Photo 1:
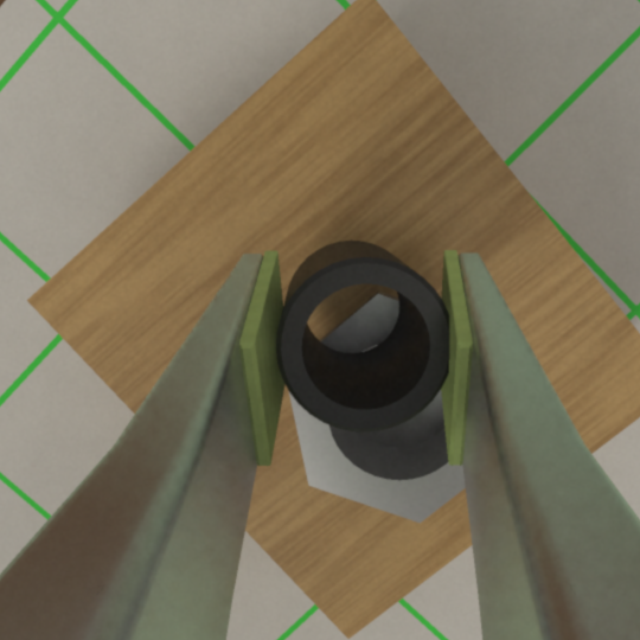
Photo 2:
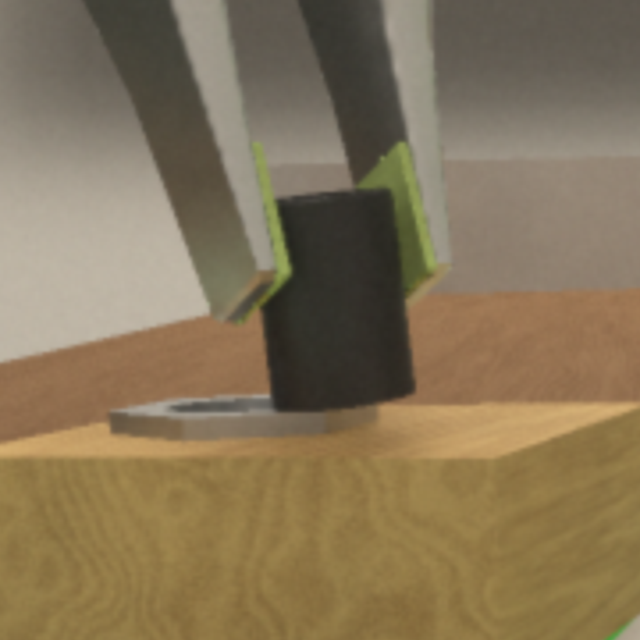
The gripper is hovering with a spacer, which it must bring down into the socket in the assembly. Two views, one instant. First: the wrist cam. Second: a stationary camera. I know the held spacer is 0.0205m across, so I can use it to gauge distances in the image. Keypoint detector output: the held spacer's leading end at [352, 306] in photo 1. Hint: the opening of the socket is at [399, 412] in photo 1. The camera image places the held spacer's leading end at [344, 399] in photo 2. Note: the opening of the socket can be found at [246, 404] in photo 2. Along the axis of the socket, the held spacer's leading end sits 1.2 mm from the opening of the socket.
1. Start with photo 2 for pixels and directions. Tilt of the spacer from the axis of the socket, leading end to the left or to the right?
right
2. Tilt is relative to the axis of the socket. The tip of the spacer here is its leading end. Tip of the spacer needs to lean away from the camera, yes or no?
No
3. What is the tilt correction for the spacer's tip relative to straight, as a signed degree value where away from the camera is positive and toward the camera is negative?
-3°
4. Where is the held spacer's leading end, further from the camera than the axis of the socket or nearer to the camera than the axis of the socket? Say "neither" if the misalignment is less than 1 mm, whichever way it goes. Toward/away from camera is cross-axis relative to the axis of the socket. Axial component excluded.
nearer
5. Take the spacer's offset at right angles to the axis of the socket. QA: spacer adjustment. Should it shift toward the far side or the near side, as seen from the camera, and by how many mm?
Far side, 12.6 mm
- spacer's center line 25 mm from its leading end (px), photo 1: [363, 339]
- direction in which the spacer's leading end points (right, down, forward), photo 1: [-0.10, -0.19, 0.98]
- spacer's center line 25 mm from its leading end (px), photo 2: [324, 227]
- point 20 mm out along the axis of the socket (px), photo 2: [242, 270]
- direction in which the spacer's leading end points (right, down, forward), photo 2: [0.10, 0.99, 0.08]
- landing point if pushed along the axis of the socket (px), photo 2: [345, 407]
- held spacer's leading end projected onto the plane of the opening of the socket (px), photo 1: [352, 305]
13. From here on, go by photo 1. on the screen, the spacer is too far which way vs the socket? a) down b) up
b
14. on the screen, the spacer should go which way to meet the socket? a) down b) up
a
